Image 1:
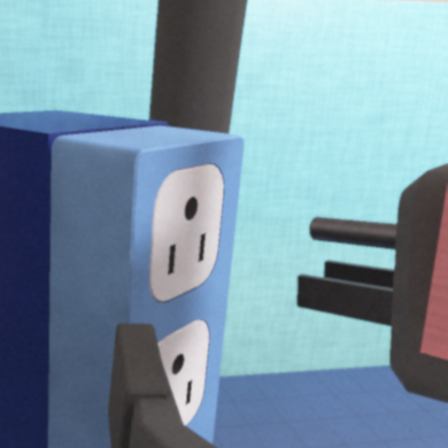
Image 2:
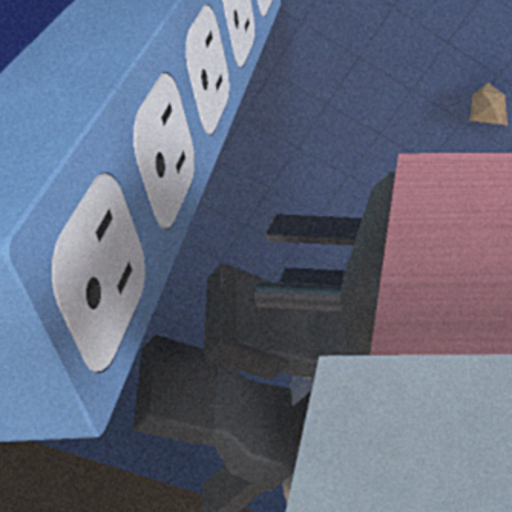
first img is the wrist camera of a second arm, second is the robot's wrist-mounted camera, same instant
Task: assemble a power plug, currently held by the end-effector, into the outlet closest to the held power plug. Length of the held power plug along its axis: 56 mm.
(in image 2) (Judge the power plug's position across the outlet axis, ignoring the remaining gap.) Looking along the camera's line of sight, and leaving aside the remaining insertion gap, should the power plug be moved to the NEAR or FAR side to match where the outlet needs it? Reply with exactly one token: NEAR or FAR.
FAR
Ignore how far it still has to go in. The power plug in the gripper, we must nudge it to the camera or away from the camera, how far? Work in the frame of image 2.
Away from the camera, 1.1 mm.
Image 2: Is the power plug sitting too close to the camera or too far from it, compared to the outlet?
Too close
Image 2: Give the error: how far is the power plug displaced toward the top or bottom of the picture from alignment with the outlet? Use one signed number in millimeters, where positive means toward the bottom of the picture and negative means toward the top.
+1.5 mm
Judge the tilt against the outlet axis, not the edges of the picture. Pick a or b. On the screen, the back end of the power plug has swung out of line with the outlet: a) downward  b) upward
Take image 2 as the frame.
a
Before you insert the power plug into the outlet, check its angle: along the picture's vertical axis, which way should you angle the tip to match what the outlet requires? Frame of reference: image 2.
Down
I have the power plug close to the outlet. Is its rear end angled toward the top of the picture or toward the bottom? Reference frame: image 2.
Bottom
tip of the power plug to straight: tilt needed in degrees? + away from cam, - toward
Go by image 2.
-5°
